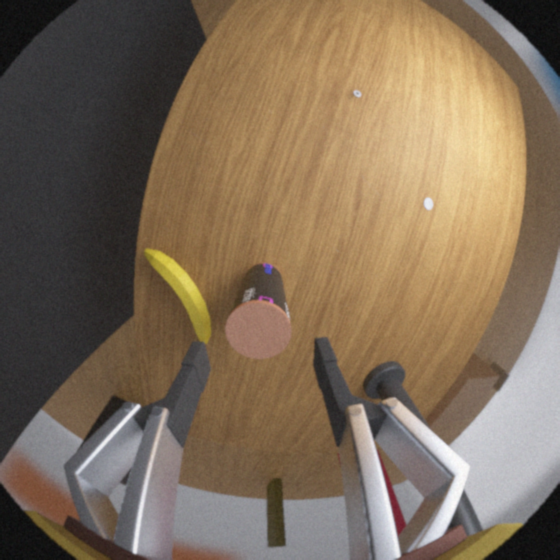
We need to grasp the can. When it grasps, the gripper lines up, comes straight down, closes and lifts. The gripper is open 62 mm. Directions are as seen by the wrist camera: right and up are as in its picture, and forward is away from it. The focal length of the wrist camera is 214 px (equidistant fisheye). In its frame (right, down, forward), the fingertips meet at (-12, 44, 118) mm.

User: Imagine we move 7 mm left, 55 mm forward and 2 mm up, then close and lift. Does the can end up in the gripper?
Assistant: Yes.
